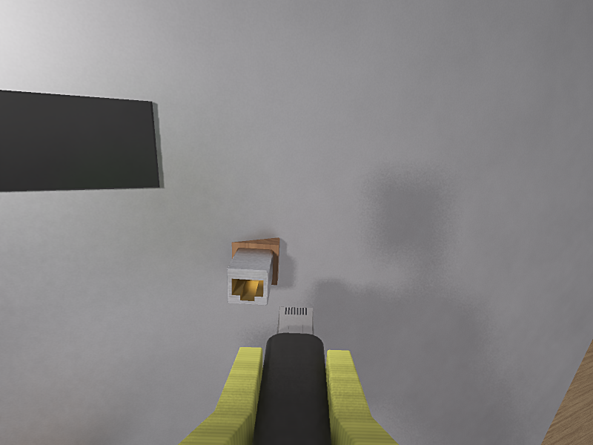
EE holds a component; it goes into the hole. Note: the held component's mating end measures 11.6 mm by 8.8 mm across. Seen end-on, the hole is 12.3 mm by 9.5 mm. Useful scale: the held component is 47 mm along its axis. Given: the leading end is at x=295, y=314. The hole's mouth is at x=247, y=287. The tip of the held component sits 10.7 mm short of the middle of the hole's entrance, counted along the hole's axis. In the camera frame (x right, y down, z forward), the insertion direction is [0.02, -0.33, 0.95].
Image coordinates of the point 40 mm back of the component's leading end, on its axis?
x=292, y=432
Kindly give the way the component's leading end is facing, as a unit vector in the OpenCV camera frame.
[0.02, -0.41, 0.91]
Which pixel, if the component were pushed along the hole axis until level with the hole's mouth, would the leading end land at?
x=296, y=297
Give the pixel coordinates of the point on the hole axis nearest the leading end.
x=242, y=304
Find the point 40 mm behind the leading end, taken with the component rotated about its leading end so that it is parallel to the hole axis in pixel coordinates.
x=292, y=422
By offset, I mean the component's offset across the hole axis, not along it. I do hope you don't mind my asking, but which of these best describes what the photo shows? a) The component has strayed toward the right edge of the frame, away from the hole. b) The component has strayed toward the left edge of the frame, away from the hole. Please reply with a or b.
a
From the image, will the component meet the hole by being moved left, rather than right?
Yes
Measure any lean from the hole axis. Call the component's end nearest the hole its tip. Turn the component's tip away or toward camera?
away
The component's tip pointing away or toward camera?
toward
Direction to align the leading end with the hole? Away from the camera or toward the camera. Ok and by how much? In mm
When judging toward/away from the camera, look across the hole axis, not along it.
toward, 0.7 mm
